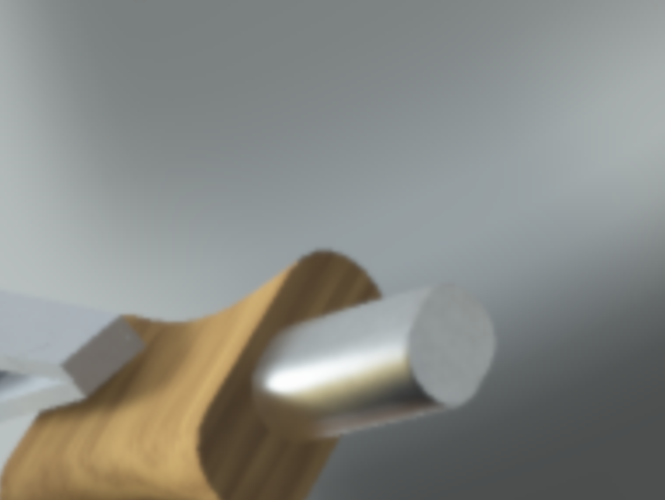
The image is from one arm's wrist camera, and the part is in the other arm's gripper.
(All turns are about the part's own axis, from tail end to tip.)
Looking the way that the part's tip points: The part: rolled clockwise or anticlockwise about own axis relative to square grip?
clockwise
